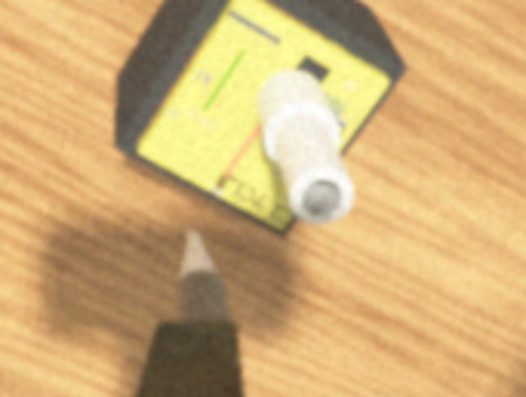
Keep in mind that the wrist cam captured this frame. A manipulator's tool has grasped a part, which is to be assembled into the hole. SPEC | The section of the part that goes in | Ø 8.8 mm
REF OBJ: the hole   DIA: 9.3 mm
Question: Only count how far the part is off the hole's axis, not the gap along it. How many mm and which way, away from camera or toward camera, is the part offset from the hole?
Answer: 1.4 mm away from the camera.
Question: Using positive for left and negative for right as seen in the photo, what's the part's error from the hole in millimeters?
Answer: +29.3 mm
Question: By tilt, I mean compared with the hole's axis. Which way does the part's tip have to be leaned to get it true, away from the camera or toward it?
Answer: Toward
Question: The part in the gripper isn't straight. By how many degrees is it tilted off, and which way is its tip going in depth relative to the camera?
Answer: 8°, tip away from the camera
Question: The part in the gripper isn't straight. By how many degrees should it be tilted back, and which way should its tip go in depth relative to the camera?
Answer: 8°, tip toward the camera
